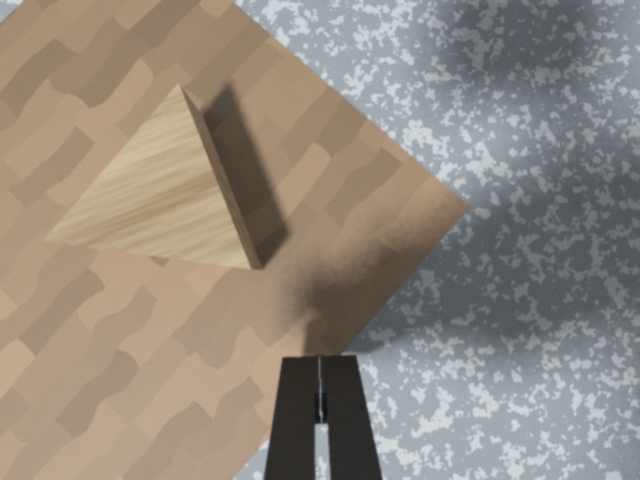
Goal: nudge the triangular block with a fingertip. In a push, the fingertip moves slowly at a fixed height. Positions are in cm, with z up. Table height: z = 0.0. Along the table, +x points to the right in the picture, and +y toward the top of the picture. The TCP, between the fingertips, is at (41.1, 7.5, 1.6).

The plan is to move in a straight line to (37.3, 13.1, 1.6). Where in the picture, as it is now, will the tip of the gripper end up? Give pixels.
(223, 223)

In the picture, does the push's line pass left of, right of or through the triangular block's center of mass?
Right of it

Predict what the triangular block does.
It slides, and turns counterclockwise by about 20° (seen from above).

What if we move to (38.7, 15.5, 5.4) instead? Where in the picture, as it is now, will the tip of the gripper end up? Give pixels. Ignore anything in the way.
(240, 129)
